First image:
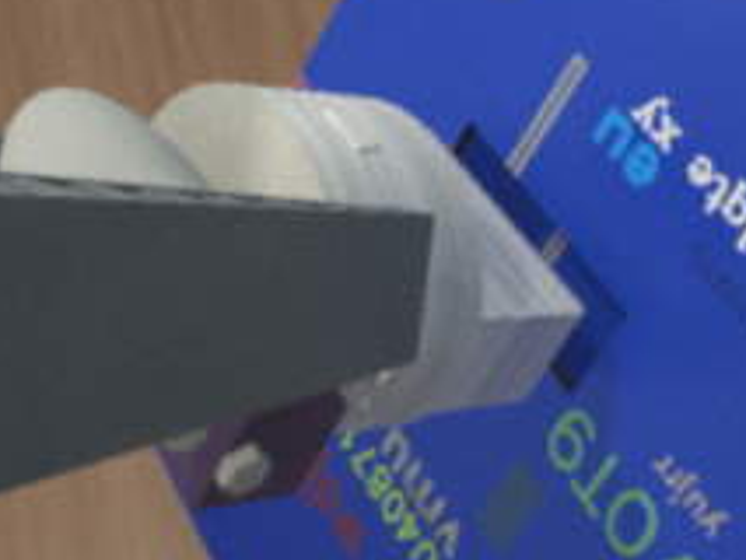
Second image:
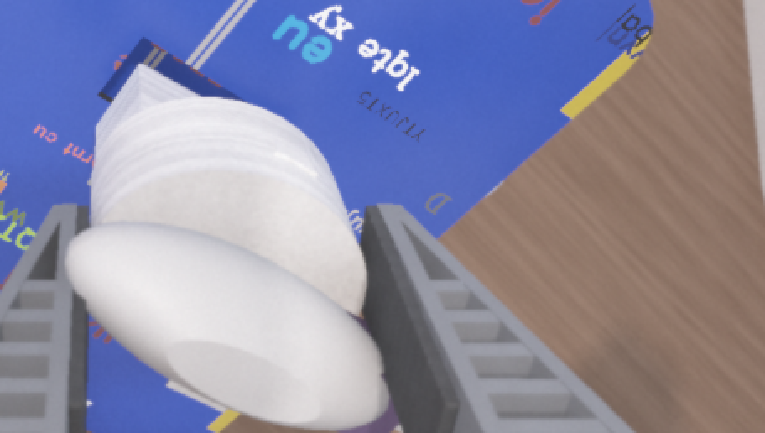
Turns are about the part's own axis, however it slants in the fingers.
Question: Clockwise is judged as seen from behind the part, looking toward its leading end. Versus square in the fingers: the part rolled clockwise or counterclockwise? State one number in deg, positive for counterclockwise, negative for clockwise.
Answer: -31

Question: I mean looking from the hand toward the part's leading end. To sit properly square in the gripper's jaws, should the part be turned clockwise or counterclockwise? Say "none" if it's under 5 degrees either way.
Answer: Counterclockwise

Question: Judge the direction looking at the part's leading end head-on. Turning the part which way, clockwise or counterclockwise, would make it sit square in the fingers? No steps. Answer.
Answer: Clockwise

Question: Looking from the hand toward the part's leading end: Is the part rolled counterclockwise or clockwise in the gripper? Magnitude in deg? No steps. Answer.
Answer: Clockwise, 31 degrees
